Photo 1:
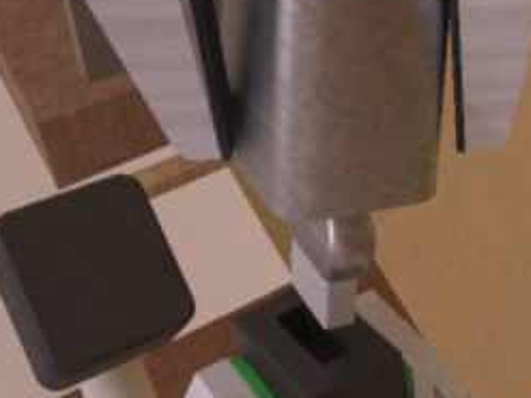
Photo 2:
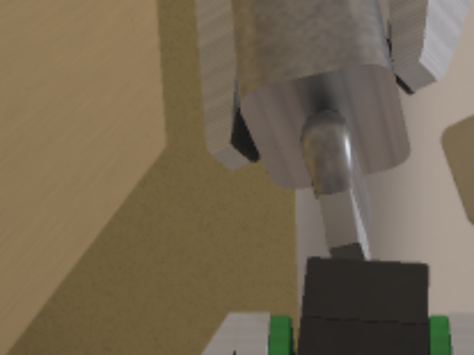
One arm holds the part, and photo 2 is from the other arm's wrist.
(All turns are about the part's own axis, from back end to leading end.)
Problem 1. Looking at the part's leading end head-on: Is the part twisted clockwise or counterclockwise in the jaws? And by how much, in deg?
28 deg clockwise
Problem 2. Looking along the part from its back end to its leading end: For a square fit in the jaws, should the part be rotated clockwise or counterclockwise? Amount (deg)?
28 deg clockwise
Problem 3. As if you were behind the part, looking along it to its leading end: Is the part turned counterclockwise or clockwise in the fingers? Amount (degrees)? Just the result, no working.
28 deg counterclockwise
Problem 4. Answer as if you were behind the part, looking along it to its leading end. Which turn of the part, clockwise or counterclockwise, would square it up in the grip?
clockwise
